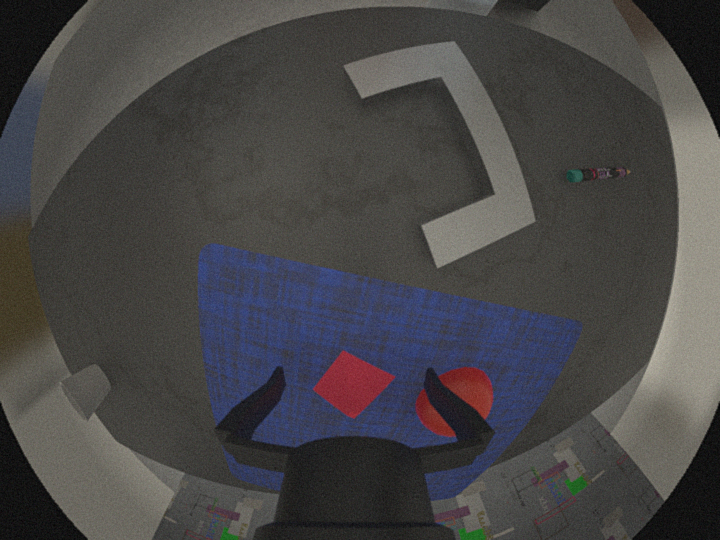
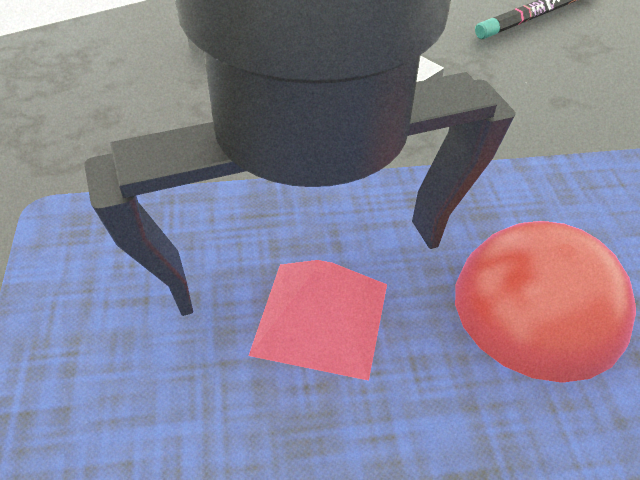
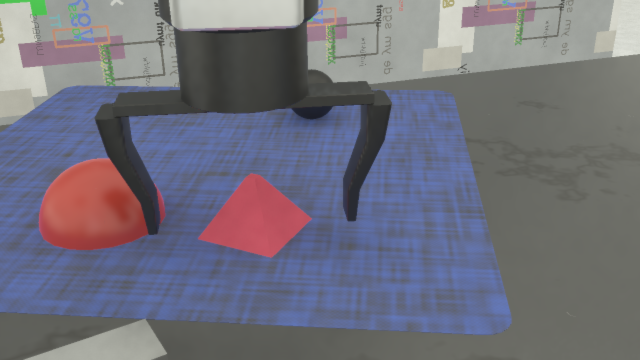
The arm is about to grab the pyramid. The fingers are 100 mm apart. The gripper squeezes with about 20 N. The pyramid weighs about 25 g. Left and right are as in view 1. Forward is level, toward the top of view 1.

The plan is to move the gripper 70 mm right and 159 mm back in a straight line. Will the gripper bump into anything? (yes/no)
yes
